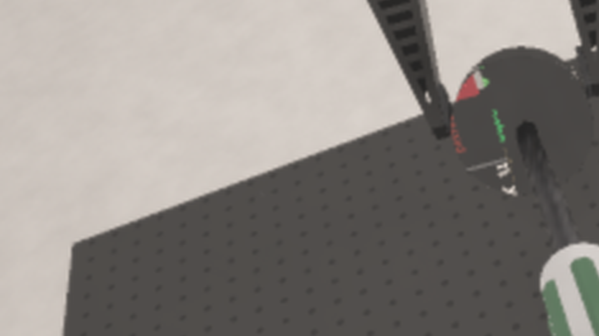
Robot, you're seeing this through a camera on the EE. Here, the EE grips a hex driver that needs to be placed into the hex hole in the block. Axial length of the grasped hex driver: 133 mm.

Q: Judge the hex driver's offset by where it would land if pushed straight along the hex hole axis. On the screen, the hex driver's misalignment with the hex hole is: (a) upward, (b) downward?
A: (a) upward
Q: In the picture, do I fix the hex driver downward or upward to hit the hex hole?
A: Fix it downward in the picture.
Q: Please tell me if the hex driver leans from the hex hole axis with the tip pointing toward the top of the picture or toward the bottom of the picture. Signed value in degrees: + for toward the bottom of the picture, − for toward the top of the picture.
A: -3.8
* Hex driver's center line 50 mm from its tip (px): [551, 202]
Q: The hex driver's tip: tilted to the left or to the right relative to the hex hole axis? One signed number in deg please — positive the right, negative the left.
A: -6.9
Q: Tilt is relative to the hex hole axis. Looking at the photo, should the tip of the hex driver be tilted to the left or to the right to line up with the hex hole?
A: To the right.
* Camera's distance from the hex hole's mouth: 25.7 cm
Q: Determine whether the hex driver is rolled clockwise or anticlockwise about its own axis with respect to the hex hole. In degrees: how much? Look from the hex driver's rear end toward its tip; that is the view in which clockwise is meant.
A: Unclear from this view: somewhere between 18.0 degrees clockwise and 11.0 degrees anticlockwise. I'd look again from closer, or from another side.
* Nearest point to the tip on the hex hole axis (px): [527, 138]
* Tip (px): [525, 132]
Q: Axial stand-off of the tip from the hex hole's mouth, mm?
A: Can't tell exactly when looking along the axis: probably 0 to 16 mm. A look from the side would settle it.
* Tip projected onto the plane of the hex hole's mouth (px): [525, 125]
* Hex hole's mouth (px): [527, 131]
